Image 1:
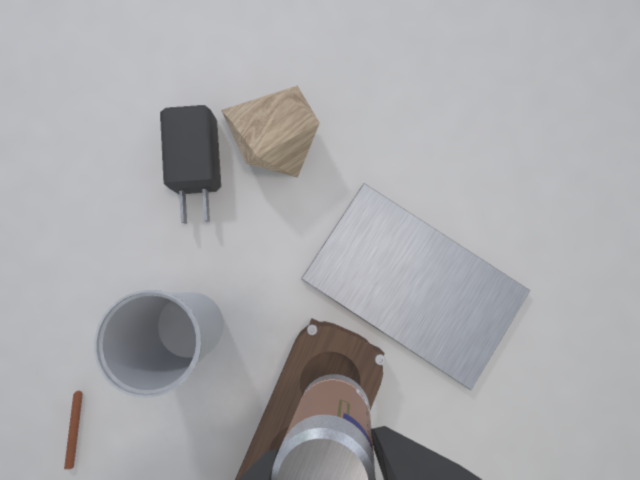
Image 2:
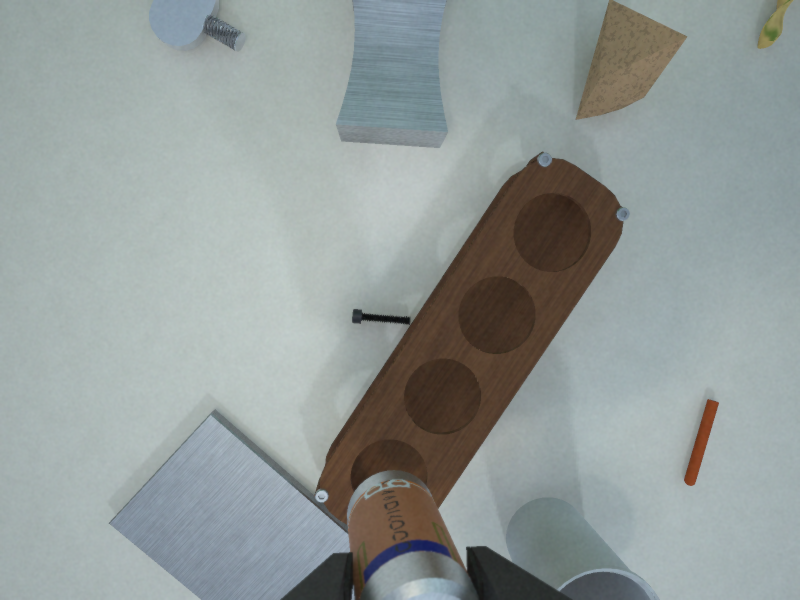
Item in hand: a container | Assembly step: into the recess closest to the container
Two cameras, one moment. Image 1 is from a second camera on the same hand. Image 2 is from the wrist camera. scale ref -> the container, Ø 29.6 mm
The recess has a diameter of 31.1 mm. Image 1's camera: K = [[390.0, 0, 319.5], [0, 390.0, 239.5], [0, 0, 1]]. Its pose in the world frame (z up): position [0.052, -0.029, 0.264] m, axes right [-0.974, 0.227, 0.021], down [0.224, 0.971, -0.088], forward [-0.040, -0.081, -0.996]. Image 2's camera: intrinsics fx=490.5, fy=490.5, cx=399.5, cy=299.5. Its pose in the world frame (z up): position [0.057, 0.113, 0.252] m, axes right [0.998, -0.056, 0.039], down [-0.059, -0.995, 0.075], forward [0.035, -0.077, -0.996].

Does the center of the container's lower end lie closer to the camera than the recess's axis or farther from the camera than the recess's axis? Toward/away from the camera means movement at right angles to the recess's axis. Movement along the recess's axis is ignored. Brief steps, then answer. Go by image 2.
Image 2: leading end at (390,509), recess at (389,476)
Image 1: leading end at (334,408), recess at (330,382)
Let g be the gap along the axis, d the offset away from image 2's camera, and s the offset to the right in image 2
s ≈ -0.1 mm
In image 2 it looks 10.5 mm out along the axis: 0.41 g + 0.91 d = 10.5
In image 1 it looks 10.5 mm out along the axis: 0.26 g - 0.96 d + 0.04 s = 10.5
Solving: g = 31.2 mm, d = -2.5 mm
Answer: closer
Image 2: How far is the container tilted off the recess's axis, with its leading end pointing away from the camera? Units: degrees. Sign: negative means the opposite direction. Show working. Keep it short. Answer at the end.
Leading end at (390,509)
30 mm back along its center line: (404,563)
If it were straight, that would be at (392,563)
The difference has a component of 1.0 px farther from the camera
At about 3.41 px/mm, that's 1.0 / 3.41 = 0.3 mm
Its rear end leans asin(0.3 / 30) = 1° that way, so its leading end points closer to the camera
Answer: -1
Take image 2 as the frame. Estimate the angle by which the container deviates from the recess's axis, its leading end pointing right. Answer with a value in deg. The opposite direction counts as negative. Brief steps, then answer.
Leading end at (390,509)
30 mm back along its center line: (404,563)
If it were straight, that would be at (392,563)
The difference has a component of 12.4 px right
At about 3.57 px/mm, that's 12.4 / 3.57 = 3.5 mm
Its rear end leans asin(3.5 / 30) = 7° that way, so its leading end points left
Answer: -7
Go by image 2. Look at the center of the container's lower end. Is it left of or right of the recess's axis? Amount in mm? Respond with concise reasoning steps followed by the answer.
Leading end at (390,509), recess at (389,476)
Gap along the axis ≈ 31.1 mm
Pushed straight in, it lands at (388,471)
Its miss has a component of 0.1 px left
Scale that way ≈ 2.48 px/mm
Offset = 0.1 / 2.48 = 0.0 mm
Answer: 0.0 mm
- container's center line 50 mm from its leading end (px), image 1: (325,466)
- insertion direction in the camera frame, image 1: [-0.02, 0.09, 1.00]
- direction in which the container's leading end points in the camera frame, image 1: [0.09, 0.07, 0.99]
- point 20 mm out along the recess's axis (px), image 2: (390,500)
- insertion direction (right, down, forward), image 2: [-0.04, -0.07, 1.00]
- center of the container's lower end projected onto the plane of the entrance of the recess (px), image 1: (331,387)
